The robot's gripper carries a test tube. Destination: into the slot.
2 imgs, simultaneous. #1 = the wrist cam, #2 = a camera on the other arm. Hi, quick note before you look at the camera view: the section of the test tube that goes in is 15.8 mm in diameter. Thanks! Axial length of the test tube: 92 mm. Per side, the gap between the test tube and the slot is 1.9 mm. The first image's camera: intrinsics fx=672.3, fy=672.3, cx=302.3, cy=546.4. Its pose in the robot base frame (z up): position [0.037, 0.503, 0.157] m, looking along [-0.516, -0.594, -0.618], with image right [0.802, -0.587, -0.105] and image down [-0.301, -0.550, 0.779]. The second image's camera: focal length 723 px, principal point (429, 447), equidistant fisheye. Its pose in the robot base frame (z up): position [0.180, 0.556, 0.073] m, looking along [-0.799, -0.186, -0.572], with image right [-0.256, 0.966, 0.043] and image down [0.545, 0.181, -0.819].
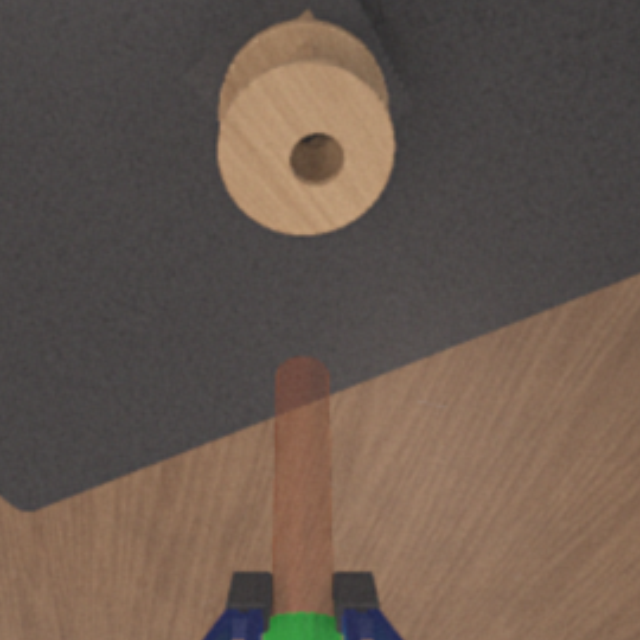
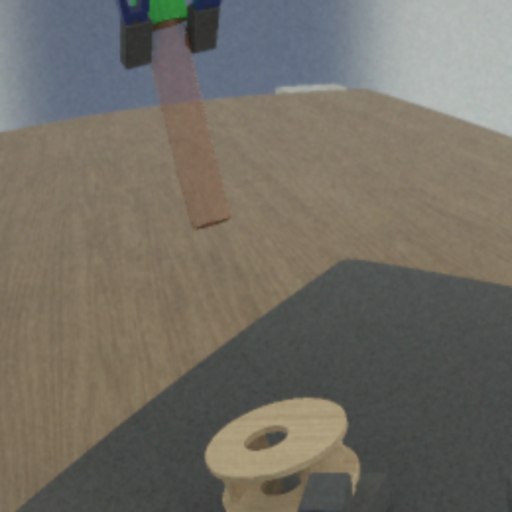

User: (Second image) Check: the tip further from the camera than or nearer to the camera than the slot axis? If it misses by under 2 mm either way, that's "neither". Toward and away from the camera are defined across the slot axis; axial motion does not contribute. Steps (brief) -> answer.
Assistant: The second image: tip at (212, 223), slot at (266, 437)
The first image: tip at (302, 372), slot at (316, 160)
Let g be the gap along the axis, d the offset away from the second image's camera, and s the offset to the right in the second image
s ≈ 5.4 mm
In the second image it looks 84.9 mm out along the axis: 0.89 g + 0.45 d = 84.9
In the first image it looks 54.9 mm out along the axis: 0.54 g + 0.77 d - 0.34 s = 54.9
Solving: g = 90.1 mm, d = 10.5 mm
Answer: further

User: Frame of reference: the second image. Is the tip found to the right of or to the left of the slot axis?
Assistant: right

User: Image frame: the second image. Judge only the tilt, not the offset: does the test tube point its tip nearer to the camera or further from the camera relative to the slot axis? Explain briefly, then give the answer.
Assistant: If it were straight, the test tube would be seen about 81° from end-on
It's seen about 83° from end-on
Its tail end leans 83 - 81 = 2° further from the camera, so its tip points nearer to the camera
Answer: nearer

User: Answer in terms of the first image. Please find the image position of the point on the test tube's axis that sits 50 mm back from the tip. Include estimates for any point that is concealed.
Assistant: (302, 518)

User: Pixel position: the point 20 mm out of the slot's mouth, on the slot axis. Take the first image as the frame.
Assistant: (319, 197)

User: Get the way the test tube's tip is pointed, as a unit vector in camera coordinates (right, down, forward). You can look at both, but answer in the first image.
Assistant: [0.00, -0.90, 0.43]

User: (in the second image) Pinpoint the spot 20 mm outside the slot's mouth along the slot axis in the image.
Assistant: (251, 395)

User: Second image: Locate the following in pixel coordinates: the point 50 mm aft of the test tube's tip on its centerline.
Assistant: (180, 99)

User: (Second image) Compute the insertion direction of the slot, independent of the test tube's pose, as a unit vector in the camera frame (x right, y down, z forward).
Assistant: [0.19, 0.84, 0.51]

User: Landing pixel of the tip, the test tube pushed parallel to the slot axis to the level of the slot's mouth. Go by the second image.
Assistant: (274, 423)

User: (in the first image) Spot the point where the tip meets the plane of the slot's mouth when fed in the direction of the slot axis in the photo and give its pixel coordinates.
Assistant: (293, 182)

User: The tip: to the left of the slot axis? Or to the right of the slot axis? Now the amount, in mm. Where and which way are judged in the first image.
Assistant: left, 8.9 mm

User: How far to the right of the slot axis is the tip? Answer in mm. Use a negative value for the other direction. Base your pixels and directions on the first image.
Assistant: -8.9
